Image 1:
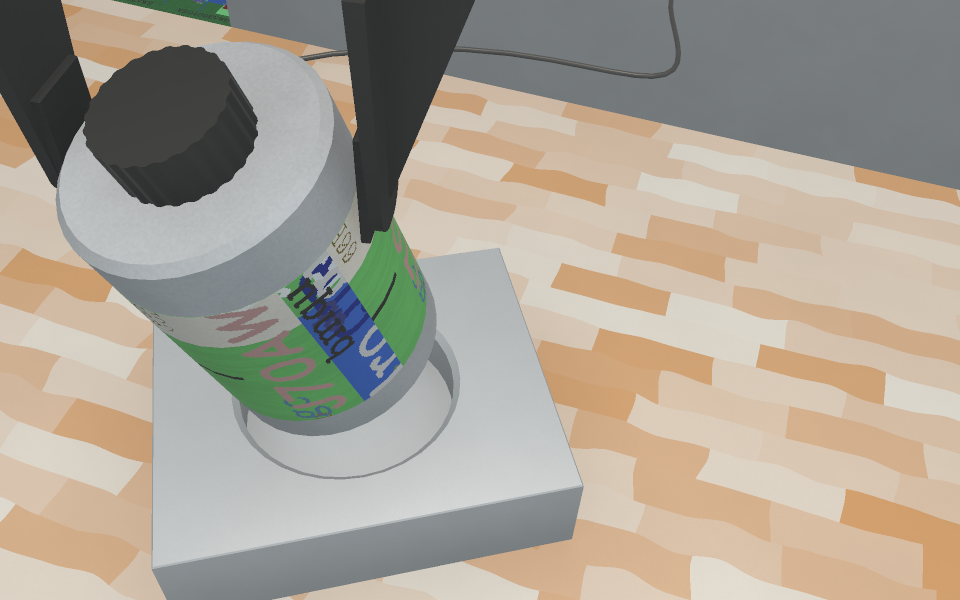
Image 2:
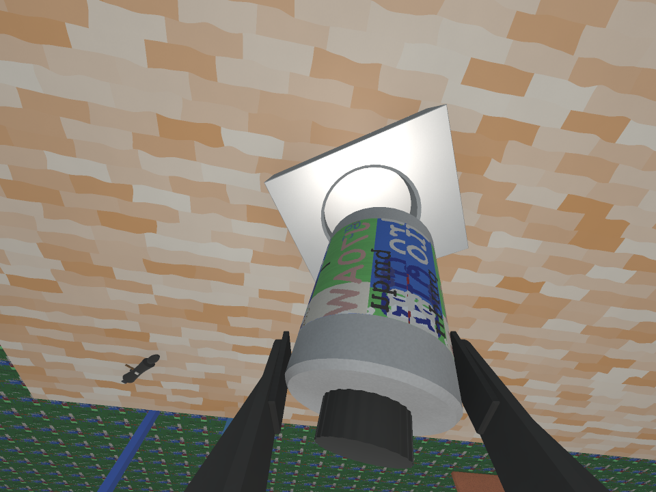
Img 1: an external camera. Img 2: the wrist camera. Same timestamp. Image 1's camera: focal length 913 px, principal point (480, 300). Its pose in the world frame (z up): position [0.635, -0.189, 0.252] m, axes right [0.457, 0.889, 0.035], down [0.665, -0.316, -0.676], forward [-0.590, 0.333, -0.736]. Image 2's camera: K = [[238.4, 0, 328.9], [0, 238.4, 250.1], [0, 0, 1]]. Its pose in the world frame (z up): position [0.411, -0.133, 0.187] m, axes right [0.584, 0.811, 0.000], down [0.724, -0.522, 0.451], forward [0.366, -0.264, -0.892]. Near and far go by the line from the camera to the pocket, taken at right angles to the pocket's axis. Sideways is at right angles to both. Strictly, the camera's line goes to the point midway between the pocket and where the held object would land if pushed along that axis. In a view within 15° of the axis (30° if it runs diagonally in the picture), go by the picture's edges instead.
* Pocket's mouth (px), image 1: (347, 381)
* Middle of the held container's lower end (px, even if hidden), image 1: (334, 337)
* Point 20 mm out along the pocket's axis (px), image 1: (342, 338)
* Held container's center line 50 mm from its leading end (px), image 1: (257, 236)
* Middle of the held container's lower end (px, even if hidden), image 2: (379, 248)
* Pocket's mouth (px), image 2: (370, 217)
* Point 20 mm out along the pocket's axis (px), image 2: (375, 227)
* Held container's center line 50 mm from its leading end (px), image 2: (372, 323)
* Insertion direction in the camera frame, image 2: [0.00, -0.45, 0.89]
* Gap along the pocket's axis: 31.0 mm
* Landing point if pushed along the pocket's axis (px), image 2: (371, 229)
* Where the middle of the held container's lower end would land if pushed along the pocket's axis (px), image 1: (342, 405)
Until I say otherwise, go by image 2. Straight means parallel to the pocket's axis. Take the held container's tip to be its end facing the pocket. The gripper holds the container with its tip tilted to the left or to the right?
The tip is tilted to the right.
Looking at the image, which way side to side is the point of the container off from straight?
Right
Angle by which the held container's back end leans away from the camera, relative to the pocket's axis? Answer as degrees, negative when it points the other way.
8
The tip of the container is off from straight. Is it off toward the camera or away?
toward
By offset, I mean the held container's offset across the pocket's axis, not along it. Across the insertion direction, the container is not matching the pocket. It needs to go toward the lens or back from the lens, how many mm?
Toward the lens, 8.3 mm.
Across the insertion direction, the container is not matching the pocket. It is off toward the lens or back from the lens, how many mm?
Back from the lens, 8.3 mm.
